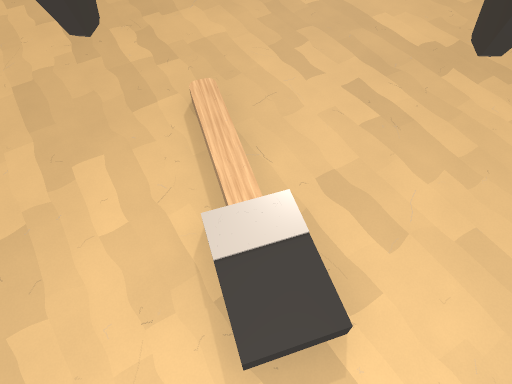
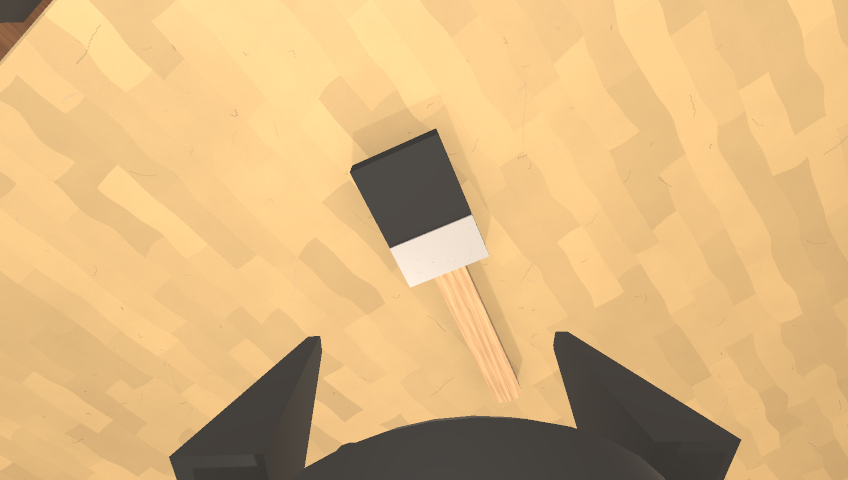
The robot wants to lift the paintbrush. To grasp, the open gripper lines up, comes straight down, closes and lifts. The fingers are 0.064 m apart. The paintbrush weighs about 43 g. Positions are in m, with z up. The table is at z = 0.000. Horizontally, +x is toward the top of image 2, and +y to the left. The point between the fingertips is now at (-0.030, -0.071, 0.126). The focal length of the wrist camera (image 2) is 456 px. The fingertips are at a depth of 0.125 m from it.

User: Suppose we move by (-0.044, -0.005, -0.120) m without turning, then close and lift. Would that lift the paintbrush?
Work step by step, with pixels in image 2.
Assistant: Open fingertips: (373, 267) and (489, 266)
Their height above the table: 0.006 m
Way in: clear.
The fingers overlap it by 0.007 m from their tips.
Width at the pads: 0.038 m
Once gripped, the pads press on it about 25° from head-on.
Weight: about 43 g
Center of mass: (447, 264), 0.006 m horizontally from the middle of where it's gripped
The pads can hold that.
Answer: Yes.
